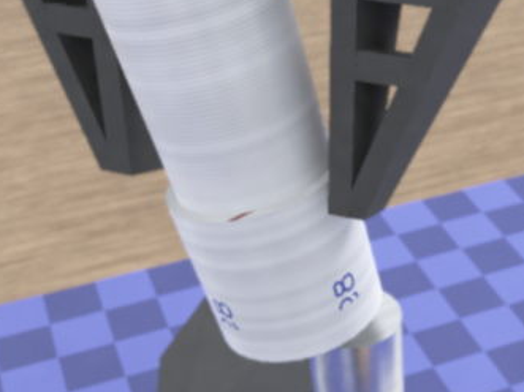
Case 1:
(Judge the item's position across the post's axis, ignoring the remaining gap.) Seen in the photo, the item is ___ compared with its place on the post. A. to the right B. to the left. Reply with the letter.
B

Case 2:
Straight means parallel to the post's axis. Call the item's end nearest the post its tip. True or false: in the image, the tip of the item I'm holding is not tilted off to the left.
True

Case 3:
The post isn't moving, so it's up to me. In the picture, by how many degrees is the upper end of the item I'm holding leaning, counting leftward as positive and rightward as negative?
10°

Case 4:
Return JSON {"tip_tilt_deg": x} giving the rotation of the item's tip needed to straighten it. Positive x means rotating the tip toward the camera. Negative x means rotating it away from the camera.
{"tip_tilt_deg": -5}

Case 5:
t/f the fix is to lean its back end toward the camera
true

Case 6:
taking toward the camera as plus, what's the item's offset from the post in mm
+0.7 mm

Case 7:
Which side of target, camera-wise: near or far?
Near.

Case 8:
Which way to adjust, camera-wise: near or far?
Far.
